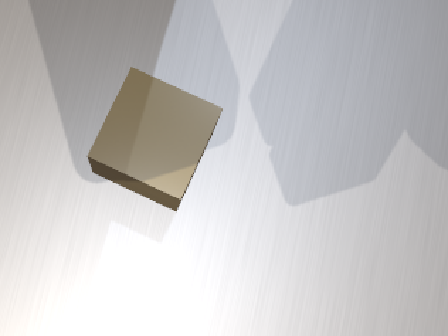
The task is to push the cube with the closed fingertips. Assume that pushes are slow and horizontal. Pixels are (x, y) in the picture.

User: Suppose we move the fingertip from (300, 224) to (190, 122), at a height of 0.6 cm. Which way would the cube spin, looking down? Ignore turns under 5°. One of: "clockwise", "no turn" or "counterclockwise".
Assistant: counterclockwise
